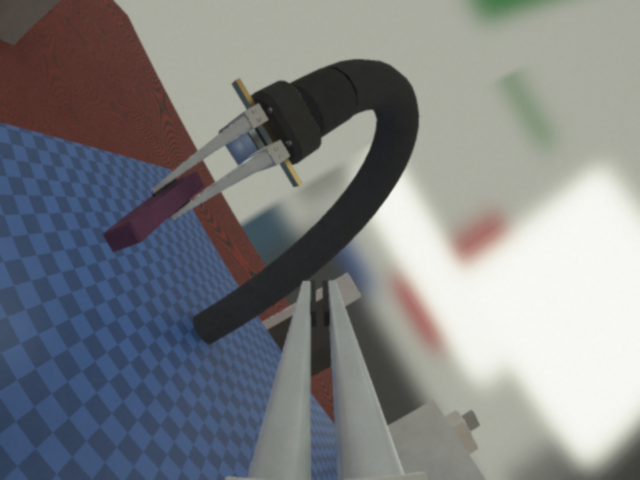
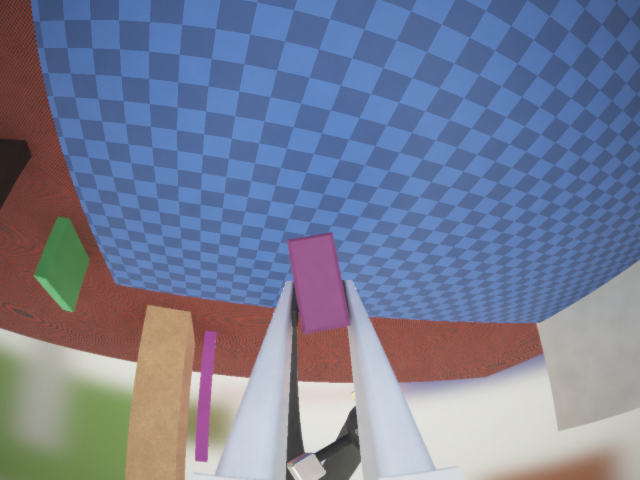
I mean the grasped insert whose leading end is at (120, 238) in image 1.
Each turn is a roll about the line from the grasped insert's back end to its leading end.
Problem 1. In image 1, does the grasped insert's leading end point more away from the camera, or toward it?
toward
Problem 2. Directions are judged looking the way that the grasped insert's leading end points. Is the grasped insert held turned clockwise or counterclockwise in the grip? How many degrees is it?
counterclockwise, 9°
